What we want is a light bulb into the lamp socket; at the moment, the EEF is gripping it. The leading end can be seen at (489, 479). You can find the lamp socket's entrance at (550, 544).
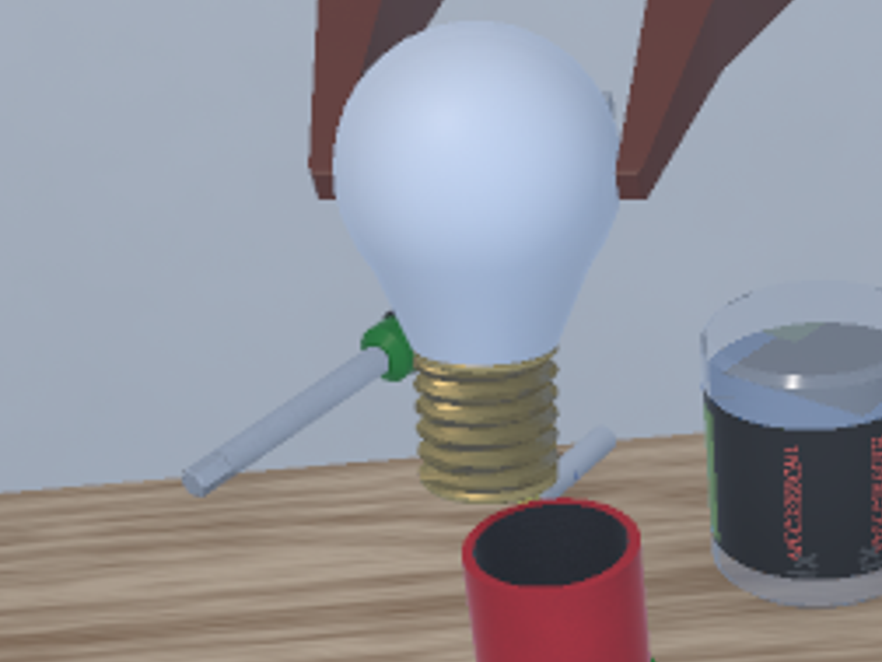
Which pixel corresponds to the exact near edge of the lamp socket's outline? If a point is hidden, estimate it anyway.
(556, 586)
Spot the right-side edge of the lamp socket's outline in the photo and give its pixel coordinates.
(628, 535)
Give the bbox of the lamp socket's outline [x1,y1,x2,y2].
[473, 504, 628, 587]
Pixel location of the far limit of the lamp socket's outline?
(545, 504)
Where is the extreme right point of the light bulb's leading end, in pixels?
(554, 477)
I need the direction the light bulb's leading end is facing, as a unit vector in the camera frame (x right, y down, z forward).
[0.00, 0.90, 0.44]
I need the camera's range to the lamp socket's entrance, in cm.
38.4 cm
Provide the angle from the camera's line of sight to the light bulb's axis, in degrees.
68
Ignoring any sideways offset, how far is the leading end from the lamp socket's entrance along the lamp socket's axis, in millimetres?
4.9 mm
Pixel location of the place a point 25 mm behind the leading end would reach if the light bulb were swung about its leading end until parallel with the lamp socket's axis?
(473, 355)
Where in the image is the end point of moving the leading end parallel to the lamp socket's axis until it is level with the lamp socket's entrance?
(492, 503)
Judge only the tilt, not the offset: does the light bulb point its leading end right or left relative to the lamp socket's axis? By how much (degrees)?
5 degrees left
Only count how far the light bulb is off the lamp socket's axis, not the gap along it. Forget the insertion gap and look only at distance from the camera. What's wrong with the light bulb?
Too far from the camera.
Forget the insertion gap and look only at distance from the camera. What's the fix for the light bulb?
Move it toward the camera.
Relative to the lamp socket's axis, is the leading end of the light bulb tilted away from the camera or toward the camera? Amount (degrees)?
8 degrees toward
